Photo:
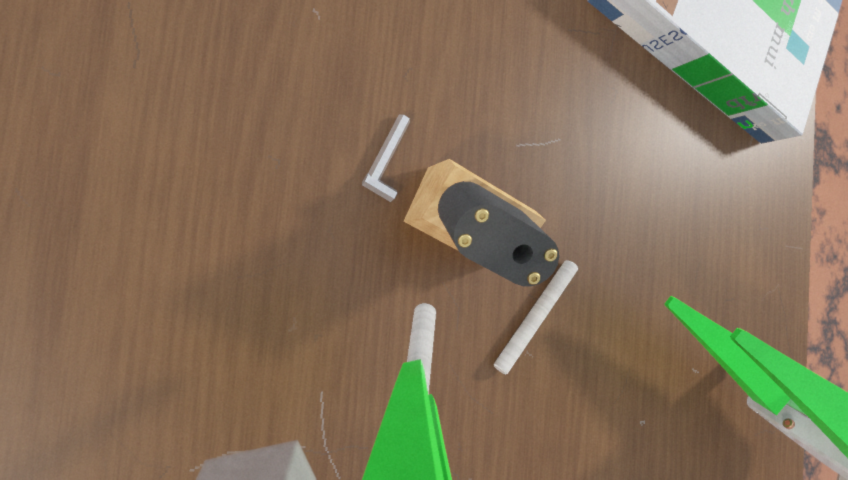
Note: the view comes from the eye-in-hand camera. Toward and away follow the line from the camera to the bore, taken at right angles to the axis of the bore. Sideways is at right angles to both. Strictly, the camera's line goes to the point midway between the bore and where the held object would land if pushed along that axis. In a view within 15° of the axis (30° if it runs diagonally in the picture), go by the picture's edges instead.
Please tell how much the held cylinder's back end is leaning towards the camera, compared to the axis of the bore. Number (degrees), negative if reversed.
-2

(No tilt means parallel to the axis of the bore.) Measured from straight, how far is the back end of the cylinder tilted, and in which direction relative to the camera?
2°, away from the camera

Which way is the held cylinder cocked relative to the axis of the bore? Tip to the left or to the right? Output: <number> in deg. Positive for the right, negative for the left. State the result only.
+17

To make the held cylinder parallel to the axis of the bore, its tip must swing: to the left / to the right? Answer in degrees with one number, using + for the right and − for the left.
-17
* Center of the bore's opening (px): [522, 254]
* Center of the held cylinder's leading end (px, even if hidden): [425, 310]
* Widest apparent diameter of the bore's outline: 21 px
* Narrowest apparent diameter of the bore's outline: 18 px
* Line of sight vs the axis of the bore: 32°
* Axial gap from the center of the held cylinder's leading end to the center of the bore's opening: 8 mm
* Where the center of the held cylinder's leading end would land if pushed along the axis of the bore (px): [421, 299]
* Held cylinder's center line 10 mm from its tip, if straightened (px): [430, 327]
